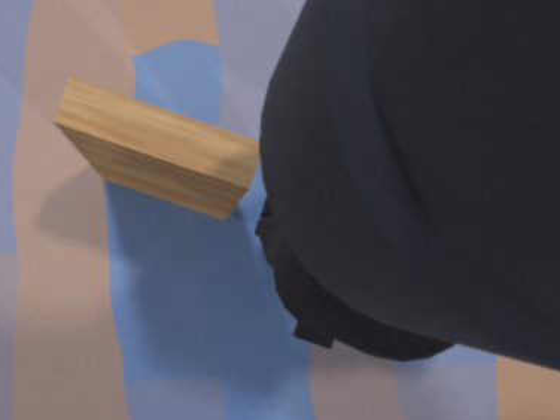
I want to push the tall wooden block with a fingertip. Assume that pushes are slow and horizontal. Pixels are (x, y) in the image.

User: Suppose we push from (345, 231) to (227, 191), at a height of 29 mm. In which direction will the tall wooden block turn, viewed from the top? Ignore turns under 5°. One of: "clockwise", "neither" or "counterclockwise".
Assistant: neither
